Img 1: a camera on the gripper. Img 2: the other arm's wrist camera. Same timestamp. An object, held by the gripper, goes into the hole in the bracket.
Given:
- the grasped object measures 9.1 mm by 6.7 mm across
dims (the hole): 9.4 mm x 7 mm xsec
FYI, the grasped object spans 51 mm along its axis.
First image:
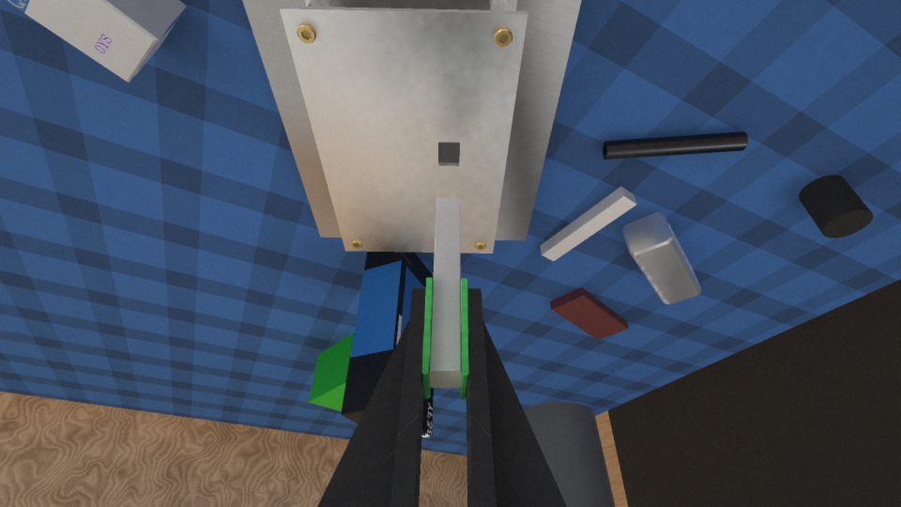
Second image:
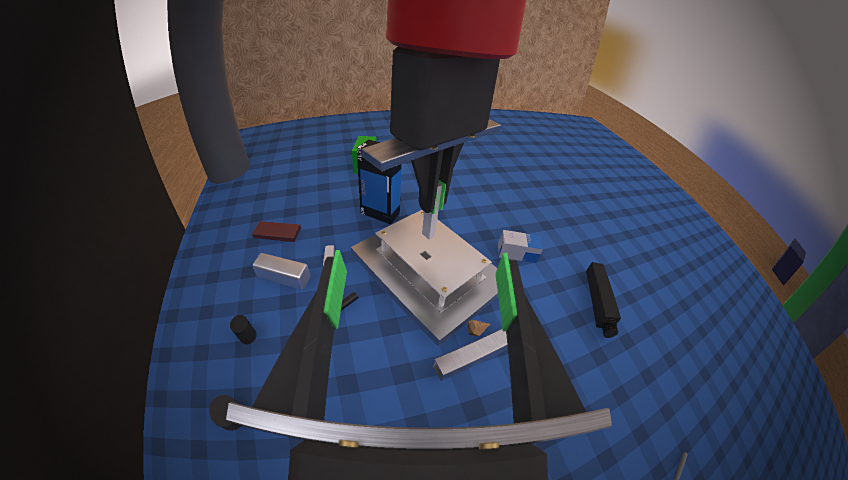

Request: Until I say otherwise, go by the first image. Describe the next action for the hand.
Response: It's lined up and straight, so slide it straight in.
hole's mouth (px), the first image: (448, 154)
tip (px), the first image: (448, 209)
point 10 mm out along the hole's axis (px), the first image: (448, 175)
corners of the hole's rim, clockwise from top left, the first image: (438, 142), (460, 142), (459, 166), (438, 165)
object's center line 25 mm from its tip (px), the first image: (446, 280)
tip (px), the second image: (428, 235)
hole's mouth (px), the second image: (425, 255)
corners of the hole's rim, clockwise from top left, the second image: (419, 253), (425, 250), (432, 256), (426, 260)
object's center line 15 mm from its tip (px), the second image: (429, 221)
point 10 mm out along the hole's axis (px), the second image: (426, 247)
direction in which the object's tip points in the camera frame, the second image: [-0.08, 0.71, 0.70]
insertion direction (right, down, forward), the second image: [-0.08, 0.71, 0.70]
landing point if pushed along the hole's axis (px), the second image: (425, 255)
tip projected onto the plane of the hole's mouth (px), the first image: (448, 154)

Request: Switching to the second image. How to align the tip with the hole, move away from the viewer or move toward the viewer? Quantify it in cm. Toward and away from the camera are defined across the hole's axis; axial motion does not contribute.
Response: 0.00 cm
